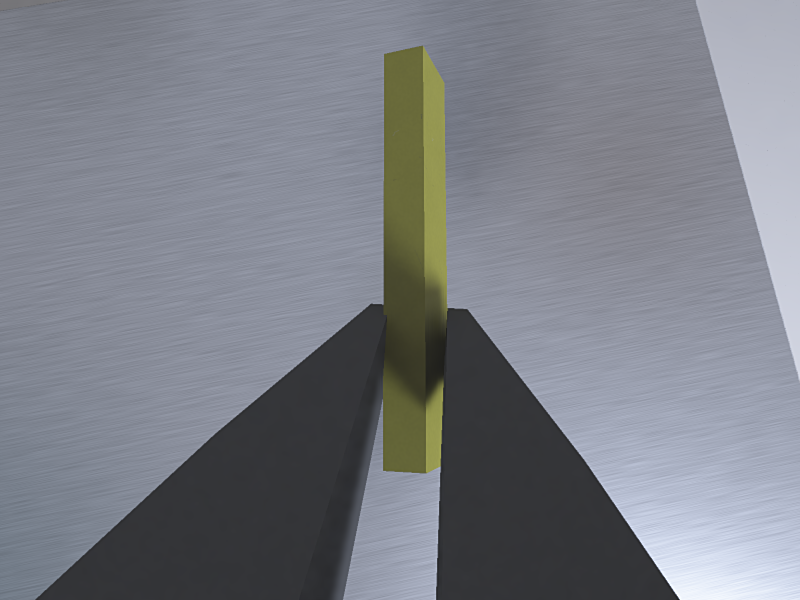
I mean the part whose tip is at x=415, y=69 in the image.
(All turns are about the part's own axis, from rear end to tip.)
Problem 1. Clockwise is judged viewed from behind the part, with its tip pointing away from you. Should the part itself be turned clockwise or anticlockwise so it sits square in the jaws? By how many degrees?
Clockwise, 16.8°
